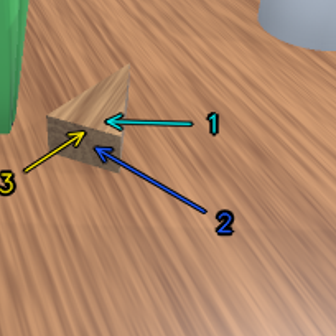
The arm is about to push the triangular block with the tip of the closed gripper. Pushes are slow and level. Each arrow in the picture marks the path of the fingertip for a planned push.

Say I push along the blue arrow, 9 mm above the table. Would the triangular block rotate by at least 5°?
Yes
